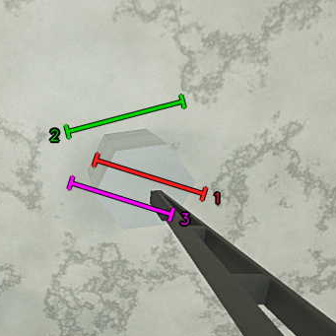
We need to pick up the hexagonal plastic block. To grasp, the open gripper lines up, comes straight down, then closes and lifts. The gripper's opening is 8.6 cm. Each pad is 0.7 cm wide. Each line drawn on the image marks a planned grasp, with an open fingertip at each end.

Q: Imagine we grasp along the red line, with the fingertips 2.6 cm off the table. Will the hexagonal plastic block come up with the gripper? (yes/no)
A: yes
